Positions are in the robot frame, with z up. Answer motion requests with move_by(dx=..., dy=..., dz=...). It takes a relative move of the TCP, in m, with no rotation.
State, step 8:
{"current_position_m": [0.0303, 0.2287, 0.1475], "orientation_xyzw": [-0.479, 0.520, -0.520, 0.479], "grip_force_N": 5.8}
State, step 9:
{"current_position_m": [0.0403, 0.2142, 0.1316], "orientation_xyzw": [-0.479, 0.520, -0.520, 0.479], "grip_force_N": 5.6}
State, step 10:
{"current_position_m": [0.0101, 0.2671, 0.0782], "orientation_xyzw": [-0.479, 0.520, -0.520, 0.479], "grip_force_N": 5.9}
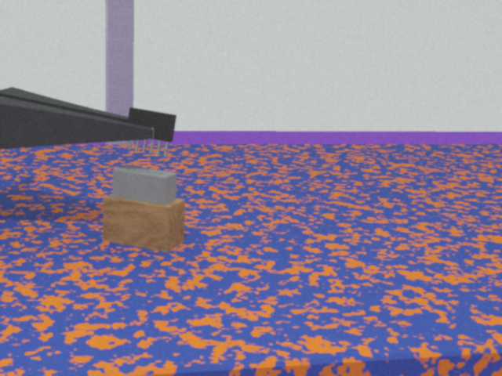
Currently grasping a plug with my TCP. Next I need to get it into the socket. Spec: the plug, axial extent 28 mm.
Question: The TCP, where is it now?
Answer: [0.0101, 0.2671, 0.0782]
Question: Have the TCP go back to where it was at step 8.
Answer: move_by(dx=0.0202, dy=-0.0384, dz=0.0693)
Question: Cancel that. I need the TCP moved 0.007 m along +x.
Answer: move_by(dx=0.0070, dy=0.0000, dz=0.0000)
